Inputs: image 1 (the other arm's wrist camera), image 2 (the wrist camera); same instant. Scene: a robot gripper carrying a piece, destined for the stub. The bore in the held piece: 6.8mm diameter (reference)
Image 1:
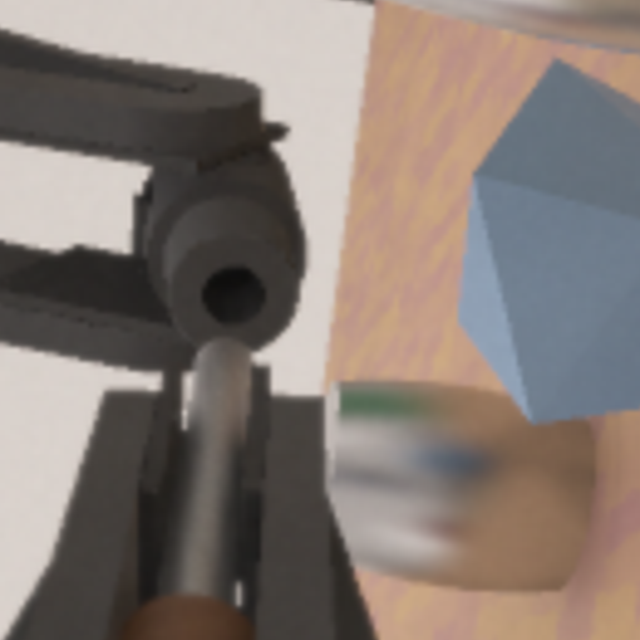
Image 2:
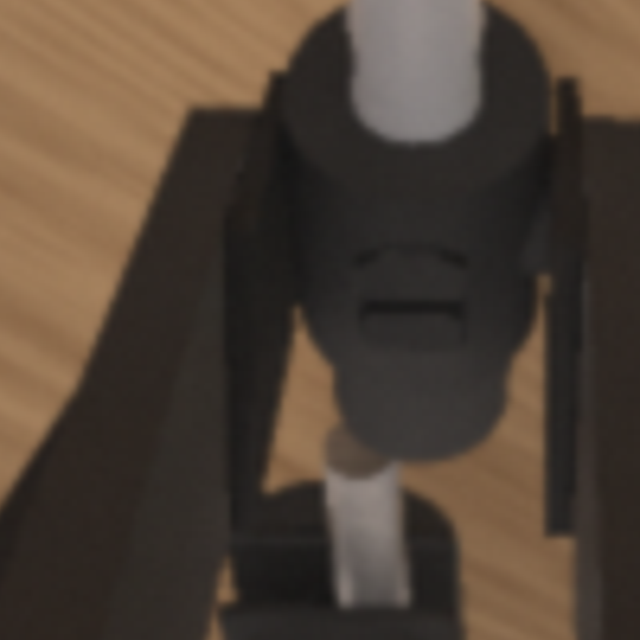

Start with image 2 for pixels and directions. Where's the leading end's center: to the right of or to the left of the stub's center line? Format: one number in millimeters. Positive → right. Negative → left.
5.3

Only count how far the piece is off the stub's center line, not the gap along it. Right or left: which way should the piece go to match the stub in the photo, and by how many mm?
Left, 5.3 mm

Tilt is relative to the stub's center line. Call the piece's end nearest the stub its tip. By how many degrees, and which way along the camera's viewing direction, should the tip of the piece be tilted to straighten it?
5.2° toward the camera

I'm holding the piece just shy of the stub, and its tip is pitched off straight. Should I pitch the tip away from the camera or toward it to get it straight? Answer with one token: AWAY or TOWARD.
TOWARD
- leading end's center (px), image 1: (233, 295)
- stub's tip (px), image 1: (224, 366)
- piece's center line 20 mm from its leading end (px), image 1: (225, 240)
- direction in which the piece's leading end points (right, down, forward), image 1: [0.15, 0.48, -0.86]
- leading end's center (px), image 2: (421, 388)
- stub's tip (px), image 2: (360, 448)
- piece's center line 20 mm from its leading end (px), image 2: (418, 249)
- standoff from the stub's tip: 7.9 mm
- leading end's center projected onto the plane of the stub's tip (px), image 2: (424, 444)
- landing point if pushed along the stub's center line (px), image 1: (230, 318)
